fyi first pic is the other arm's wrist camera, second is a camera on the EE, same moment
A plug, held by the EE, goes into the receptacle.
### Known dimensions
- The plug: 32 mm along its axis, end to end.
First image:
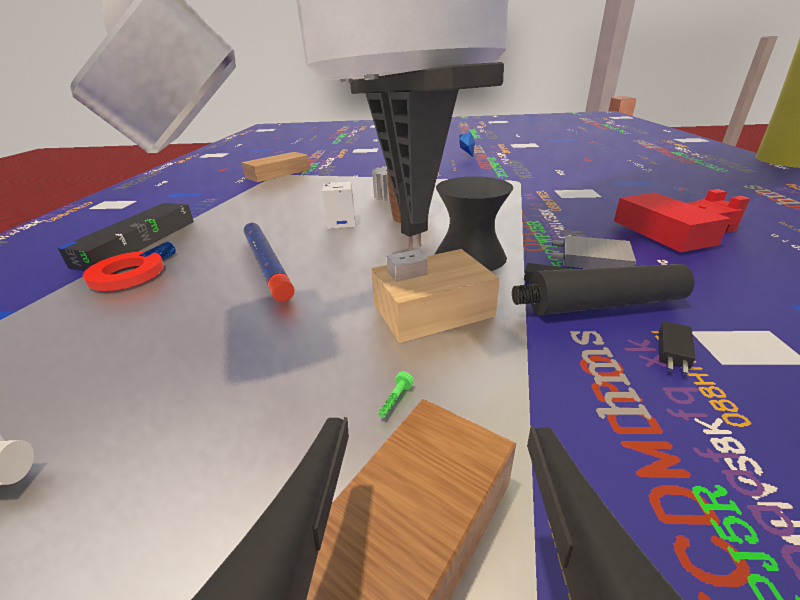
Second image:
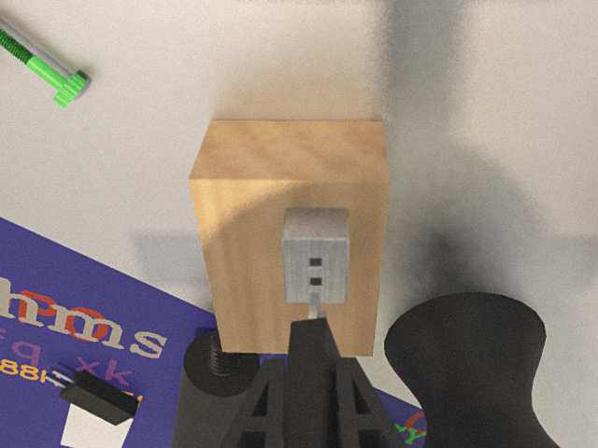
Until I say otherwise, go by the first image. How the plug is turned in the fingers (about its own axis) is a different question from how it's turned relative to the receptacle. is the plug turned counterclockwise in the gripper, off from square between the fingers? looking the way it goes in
yes
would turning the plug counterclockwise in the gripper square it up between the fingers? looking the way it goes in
no
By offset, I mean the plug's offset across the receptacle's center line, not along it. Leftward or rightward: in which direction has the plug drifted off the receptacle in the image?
Rightward
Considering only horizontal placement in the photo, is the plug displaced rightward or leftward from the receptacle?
It's displaced rightward.
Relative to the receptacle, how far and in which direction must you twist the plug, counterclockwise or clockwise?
Twist it 14° clockwise.
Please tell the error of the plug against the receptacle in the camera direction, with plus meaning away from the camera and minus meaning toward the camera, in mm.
+2.4 mm
